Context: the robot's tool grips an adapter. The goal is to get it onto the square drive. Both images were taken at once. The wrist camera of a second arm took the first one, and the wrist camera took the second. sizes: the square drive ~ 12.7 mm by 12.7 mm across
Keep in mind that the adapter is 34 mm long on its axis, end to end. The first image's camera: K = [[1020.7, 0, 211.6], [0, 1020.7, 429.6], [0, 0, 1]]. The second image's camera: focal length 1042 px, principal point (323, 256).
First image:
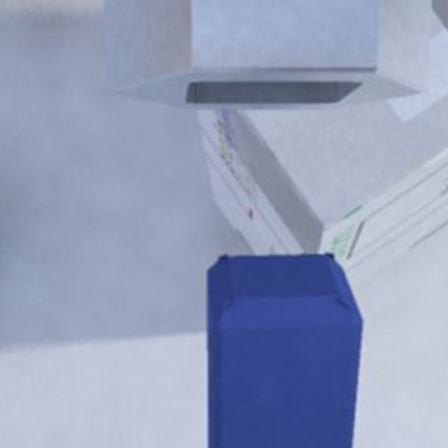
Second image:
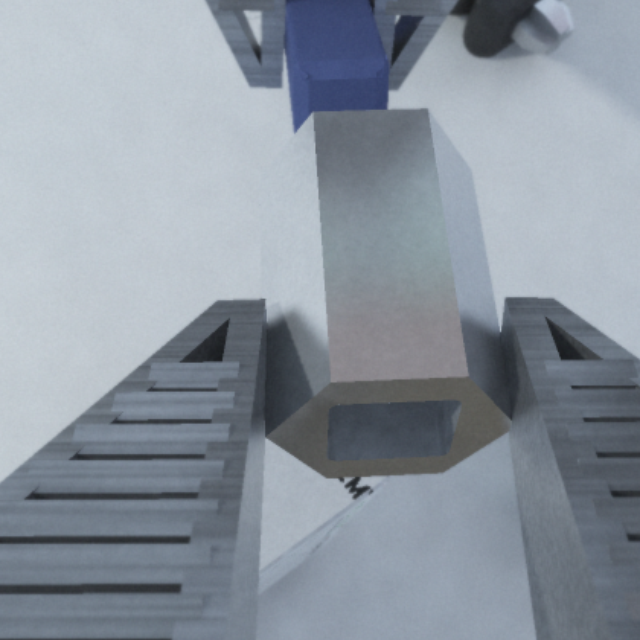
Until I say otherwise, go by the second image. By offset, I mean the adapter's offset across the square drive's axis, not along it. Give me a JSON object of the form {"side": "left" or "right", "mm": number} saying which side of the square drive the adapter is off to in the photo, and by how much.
{"side": "right", "mm": 1.2}

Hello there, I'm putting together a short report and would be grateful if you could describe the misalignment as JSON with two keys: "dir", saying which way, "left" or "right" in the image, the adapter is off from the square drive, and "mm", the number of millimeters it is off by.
{"dir": "right", "mm": 1.2}

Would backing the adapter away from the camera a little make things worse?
Yes

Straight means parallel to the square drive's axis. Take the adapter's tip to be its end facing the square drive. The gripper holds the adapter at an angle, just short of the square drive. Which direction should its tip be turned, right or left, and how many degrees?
Left, 5 degrees

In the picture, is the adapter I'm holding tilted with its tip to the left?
No

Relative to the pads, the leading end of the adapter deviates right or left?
left

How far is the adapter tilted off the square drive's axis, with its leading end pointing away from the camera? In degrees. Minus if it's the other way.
-21

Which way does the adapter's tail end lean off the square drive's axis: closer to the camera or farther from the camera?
farther

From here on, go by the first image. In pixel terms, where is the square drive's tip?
(281, 274)

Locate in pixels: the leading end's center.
(268, 93)

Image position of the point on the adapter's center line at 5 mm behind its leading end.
(269, 27)

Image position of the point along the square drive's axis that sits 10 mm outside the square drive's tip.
(286, 162)

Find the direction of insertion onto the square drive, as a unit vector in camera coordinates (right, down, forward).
[0.00, 0.84, 0.54]

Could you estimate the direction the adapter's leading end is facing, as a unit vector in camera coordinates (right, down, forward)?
[0.01, 0.98, 0.19]

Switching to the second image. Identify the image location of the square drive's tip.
(342, 110)

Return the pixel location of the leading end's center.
(365, 172)

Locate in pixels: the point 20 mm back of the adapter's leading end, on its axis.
(379, 312)

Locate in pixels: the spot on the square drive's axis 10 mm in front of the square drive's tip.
(349, 144)

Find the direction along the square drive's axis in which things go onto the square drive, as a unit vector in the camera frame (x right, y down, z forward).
[-0.07, -0.55, 0.83]

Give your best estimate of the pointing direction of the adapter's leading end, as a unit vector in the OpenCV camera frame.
[-0.05, -0.82, 0.57]

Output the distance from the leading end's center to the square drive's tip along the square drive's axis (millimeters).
15.3

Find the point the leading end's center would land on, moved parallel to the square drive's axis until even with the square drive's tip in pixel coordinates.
(353, 117)

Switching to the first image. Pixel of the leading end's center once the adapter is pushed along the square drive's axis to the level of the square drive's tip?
(264, 270)
